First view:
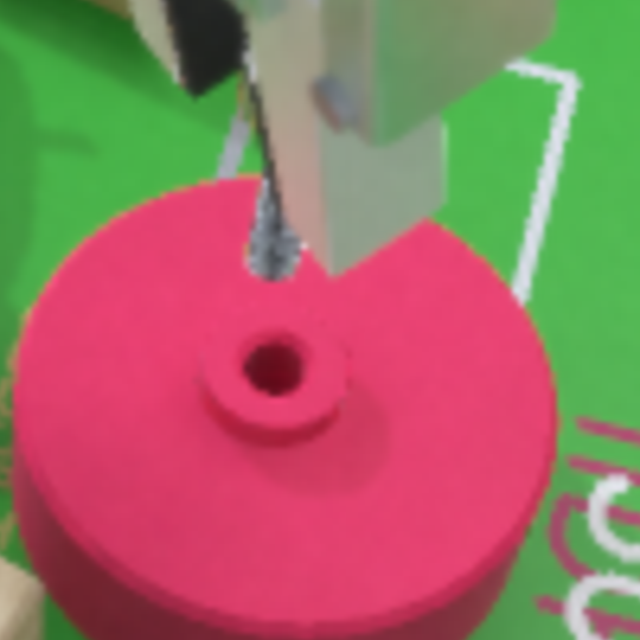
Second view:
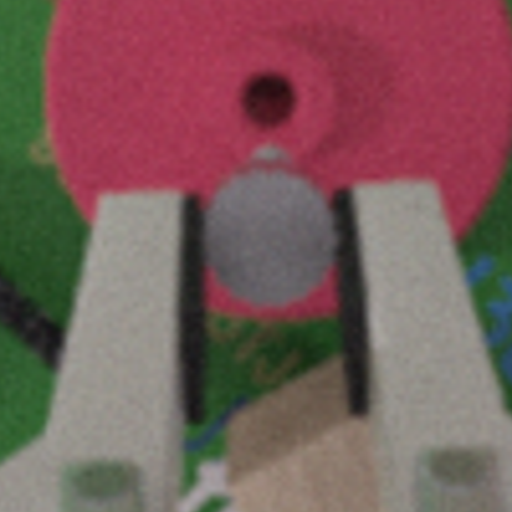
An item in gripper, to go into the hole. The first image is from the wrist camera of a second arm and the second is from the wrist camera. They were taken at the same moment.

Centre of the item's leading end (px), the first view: (272, 261)
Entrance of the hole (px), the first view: (275, 363)
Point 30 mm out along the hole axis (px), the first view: (309, 205)
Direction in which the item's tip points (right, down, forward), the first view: [-0.06, 0.46, 0.89]
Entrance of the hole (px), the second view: (271, 102)
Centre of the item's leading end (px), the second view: (270, 169)
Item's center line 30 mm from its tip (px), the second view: (269, 235)
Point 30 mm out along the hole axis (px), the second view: (274, 160)
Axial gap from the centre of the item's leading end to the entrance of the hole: 21.7 mm
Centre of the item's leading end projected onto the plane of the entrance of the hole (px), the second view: (268, 127)
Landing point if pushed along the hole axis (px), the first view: (250, 372)
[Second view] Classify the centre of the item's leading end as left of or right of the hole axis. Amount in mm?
Left, 0.3 mm
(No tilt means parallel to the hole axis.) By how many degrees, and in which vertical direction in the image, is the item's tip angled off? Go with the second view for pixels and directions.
2° down
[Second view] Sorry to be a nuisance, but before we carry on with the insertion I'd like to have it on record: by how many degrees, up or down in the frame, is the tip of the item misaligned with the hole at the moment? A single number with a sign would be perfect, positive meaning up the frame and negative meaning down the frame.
-2°
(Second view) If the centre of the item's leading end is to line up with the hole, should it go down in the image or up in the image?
Up
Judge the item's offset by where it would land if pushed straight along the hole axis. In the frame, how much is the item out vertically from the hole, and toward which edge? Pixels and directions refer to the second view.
3.3 mm, toward the bottom edge
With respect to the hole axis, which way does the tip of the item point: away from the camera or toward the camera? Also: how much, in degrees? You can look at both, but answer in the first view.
Toward, 2°
